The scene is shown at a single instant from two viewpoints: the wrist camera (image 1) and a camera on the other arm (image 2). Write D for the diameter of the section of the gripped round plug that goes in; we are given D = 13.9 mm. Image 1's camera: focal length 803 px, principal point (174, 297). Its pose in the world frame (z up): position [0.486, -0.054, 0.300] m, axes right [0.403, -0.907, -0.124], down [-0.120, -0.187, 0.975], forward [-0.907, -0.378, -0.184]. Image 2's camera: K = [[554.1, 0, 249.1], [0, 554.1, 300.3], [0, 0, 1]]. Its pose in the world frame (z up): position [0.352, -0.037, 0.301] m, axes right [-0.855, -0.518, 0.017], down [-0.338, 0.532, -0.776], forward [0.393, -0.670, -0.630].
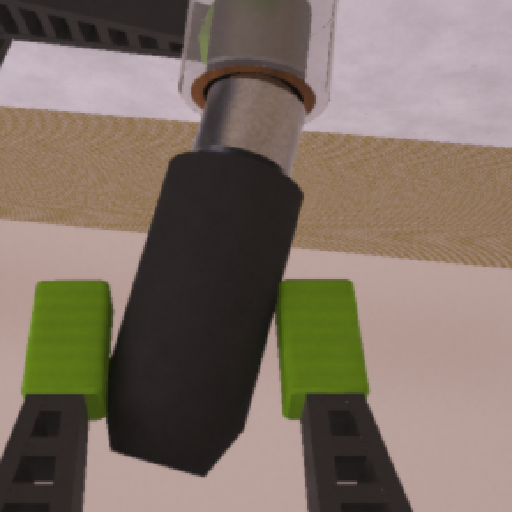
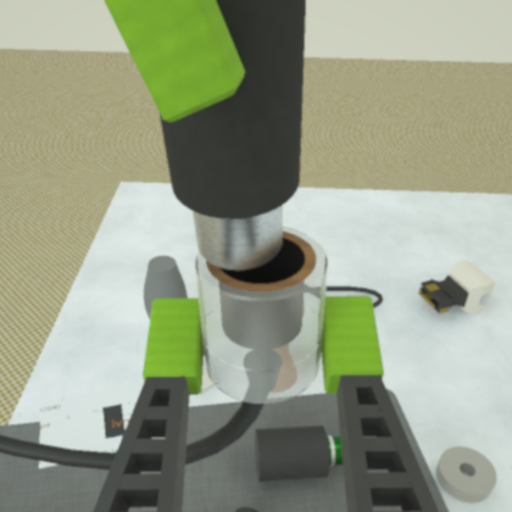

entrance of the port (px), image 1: (252, 97)
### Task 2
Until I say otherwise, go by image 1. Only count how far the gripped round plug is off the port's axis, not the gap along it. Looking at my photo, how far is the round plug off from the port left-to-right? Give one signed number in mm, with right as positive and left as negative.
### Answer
+1 mm
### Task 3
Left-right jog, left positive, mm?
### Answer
1 mm
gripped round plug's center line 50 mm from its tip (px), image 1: (163, 442)
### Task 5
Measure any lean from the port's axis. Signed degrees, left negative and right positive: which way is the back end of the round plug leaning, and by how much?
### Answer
-8°
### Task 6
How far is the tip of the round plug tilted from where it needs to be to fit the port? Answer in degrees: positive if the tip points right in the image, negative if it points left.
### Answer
+8°
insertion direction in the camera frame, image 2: [0.02, 0.78, 0.63]
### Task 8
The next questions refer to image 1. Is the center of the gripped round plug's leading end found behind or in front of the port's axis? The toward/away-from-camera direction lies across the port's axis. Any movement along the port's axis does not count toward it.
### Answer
in front
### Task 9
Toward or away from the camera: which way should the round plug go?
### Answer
Away from the camera
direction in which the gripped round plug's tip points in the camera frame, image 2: [0.04, 0.68, 0.73]
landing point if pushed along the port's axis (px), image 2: (240, 253)
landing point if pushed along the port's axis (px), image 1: (261, 86)
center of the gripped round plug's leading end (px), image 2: (240, 249)
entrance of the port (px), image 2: (261, 257)
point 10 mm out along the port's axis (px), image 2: (260, 203)
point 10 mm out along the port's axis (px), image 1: (245, 162)
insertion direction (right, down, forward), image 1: [0.13, -0.97, 0.22]
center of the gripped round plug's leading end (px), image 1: (260, 92)
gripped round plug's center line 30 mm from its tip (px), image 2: (228, 71)
